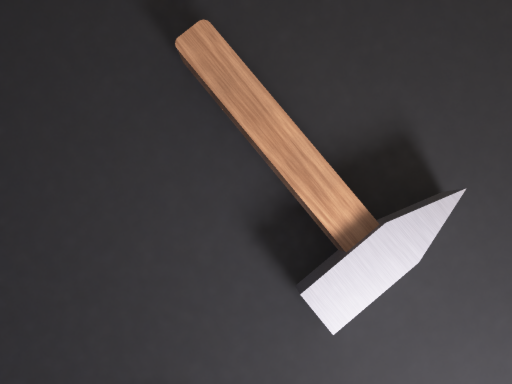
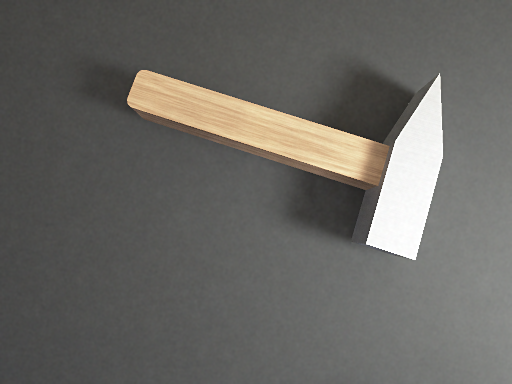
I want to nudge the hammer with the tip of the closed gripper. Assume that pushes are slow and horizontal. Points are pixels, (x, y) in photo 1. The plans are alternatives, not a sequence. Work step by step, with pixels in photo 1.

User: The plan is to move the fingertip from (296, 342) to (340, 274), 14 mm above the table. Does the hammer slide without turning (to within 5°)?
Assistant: Center of mass: (361, 249)
Looking along the push, its line passes 3 mm left of the center of mass.
That leaves almost no lever to turn it.
Answer: Yes.

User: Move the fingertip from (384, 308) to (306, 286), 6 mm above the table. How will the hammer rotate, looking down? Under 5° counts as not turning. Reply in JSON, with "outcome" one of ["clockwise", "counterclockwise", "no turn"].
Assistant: Center of mass: (361, 249)
Looking along the push, its line passes 34 mm left of the center of mass.
Pushing on the left turns it clockwise.
Answer: {"outcome": "clockwise"}

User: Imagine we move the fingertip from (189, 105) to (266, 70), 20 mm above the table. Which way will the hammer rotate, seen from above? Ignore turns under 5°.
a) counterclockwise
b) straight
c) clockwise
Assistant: Center of mass: (361, 249)
Looking along the push, its line passes 133 mm left of the center of mass.
Pushing on the left turns it clockwise.
Answer: c

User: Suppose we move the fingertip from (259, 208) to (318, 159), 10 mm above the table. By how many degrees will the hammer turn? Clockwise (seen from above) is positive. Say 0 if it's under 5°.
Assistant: Center of mass: (361, 249)
Looking along the push, its line passes 63 mm left of the center of mass.
Pushing on the left turns it clockwise.
Answer: 24

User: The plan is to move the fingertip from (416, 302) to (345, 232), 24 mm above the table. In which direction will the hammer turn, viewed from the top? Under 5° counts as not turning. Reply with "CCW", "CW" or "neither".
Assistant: Center of mass: (361, 249)
Looking along the push, its line passes 1 mm left of the center of mass.
That leaves almost no lever to turn it.
Answer: neither

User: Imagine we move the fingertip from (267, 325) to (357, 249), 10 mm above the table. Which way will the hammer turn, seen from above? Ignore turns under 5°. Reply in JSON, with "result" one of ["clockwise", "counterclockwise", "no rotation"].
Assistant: Center of mass: (361, 249)
The line of the push goes through the center of mass.
That leaves almost no lever to turn it.
Answer: {"result": "no rotation"}

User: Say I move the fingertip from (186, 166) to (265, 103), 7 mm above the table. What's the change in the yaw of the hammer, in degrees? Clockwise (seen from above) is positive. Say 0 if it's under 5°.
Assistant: Center of mass: (361, 249)
Looking along the push, its line passes 117 mm left of the center of mass.
Pushing on the left turns it clockwise.
Answer: 14

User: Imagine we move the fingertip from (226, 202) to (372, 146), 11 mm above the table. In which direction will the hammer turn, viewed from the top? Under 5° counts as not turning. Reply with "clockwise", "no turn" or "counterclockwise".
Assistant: Center of mass: (361, 249)
Looking along the push, its line passes 61 mm left of the center of mass.
Pushing on the left turns it clockwise.
Answer: clockwise
